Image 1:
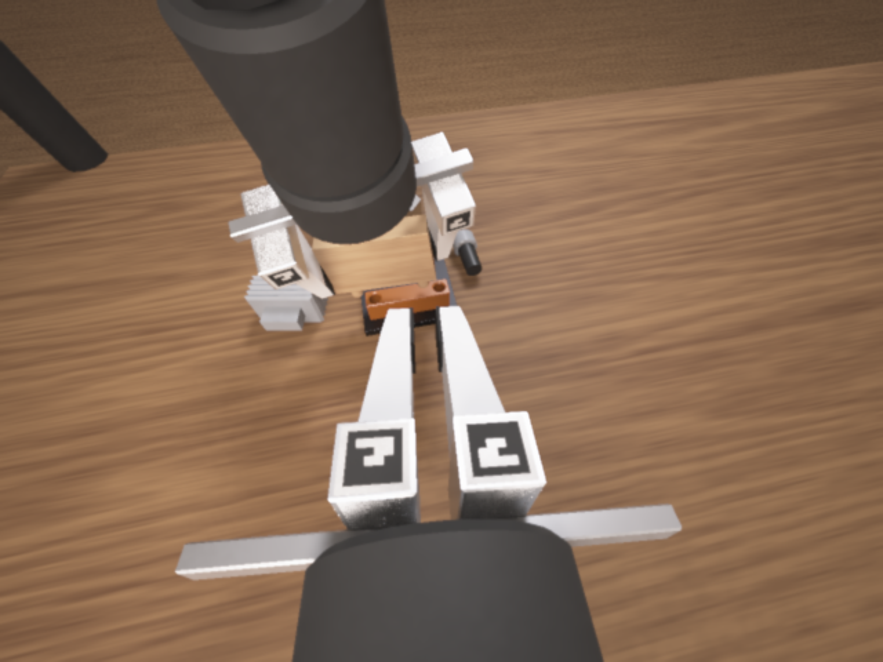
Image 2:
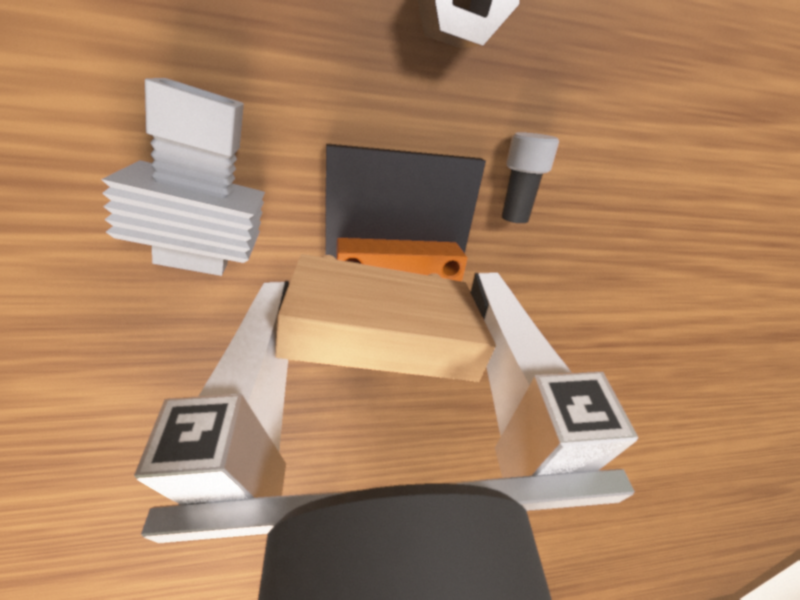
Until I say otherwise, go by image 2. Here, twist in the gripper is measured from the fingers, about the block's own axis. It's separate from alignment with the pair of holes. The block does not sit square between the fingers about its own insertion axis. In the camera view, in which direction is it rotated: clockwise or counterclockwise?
Clockwise

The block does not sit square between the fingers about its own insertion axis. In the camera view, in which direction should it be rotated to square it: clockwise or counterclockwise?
Counterclockwise

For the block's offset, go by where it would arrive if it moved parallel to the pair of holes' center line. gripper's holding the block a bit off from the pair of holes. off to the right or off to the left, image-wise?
to the left

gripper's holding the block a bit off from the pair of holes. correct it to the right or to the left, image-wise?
to the right

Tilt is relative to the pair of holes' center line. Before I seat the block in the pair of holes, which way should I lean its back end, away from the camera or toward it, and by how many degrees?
Away from the camera, by 2 degrees.

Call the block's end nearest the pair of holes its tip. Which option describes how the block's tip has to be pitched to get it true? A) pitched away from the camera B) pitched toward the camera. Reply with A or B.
B

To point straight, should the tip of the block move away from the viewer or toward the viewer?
toward

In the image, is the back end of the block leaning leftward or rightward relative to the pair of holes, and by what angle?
Leftward, 5°

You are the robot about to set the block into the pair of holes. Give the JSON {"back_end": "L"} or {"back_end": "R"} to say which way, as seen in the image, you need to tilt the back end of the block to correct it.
{"back_end": "R"}

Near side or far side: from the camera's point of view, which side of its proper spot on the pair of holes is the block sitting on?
Near side

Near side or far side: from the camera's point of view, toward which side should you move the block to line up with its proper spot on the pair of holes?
Far side

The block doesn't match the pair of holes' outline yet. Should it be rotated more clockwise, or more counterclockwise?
It should be rotated more counterclockwise.

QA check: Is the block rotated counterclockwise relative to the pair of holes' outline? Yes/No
No

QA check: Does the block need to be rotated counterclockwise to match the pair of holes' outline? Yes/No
Yes
